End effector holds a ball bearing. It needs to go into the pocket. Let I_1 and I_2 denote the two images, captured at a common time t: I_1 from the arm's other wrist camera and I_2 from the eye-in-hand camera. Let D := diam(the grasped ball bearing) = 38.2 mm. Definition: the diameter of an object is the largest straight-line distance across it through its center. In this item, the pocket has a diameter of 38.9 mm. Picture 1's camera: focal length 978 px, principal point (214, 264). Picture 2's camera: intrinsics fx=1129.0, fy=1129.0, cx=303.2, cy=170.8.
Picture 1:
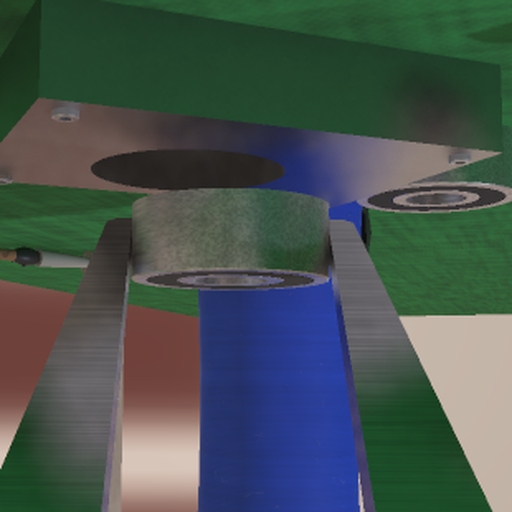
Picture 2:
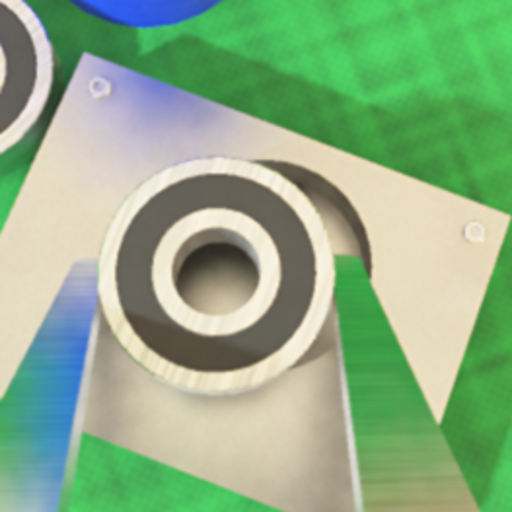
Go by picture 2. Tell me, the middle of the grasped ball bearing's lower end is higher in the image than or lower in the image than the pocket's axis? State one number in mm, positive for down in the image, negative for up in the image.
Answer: 4.7

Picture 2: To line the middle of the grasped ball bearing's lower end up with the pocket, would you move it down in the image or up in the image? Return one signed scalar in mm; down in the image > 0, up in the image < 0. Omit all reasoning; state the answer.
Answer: -4.7

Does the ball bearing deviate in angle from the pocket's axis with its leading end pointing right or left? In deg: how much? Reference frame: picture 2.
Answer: 0°

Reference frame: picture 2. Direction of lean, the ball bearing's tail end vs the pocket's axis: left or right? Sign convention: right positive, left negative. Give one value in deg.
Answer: 0

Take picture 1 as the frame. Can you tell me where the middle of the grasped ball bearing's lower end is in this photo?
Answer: (230, 207)

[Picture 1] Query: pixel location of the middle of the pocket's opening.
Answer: (188, 172)

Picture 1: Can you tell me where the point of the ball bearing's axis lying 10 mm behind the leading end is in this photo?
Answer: (230, 258)

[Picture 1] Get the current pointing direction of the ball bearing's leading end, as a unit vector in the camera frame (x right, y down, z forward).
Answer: [0.01, -0.99, 0.12]

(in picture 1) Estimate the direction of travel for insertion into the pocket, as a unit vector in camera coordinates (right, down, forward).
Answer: [0.01, -0.99, 0.12]

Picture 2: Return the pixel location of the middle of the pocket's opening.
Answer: (265, 263)

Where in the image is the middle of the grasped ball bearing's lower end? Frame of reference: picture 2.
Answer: (218, 283)

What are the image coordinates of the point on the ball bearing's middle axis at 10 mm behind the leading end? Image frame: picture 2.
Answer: (217, 274)

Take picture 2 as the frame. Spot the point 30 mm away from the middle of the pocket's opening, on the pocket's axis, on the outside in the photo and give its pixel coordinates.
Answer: (269, 234)

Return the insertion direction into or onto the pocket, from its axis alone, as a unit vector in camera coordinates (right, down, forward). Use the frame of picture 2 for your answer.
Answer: [-0.05, 0.23, 0.97]

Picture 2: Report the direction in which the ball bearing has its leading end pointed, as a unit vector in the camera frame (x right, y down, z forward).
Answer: [-0.05, 0.23, 0.97]

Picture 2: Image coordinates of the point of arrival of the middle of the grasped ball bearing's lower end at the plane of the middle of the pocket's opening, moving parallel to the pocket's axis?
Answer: (219, 289)

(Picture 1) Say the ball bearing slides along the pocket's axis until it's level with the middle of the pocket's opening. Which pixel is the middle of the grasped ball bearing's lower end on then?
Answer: (230, 167)
